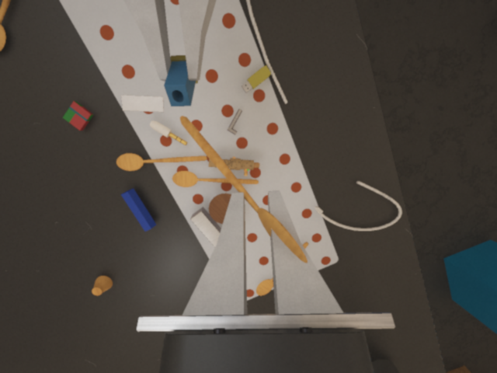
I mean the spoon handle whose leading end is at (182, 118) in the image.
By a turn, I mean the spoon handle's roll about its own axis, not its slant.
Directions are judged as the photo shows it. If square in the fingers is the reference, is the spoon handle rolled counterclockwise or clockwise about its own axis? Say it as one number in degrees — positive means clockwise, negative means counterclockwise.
1
